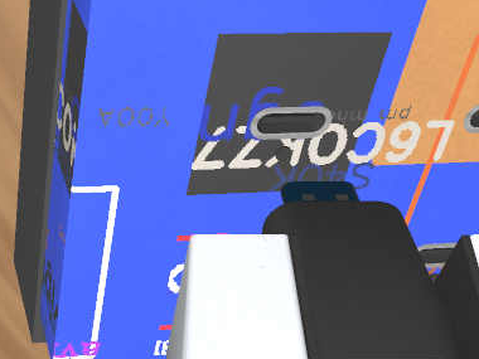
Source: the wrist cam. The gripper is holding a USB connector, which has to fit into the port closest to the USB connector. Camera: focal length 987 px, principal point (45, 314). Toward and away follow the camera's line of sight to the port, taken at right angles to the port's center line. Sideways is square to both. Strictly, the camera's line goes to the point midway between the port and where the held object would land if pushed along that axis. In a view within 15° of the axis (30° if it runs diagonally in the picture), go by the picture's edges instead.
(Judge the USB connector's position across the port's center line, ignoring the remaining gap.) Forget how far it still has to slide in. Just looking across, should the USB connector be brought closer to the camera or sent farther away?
closer

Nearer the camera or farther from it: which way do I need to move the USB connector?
Nearer the camera.

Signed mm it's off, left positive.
2 mm

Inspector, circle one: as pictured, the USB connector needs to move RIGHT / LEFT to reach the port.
Right

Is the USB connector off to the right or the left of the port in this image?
The left

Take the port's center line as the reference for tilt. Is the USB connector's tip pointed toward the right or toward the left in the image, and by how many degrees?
Toward the right, 7°

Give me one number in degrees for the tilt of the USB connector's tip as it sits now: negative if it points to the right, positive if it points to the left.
-7°

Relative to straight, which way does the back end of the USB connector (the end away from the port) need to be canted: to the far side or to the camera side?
Far side

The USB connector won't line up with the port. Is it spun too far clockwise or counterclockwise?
It's spun 4° too far counterclockwise.
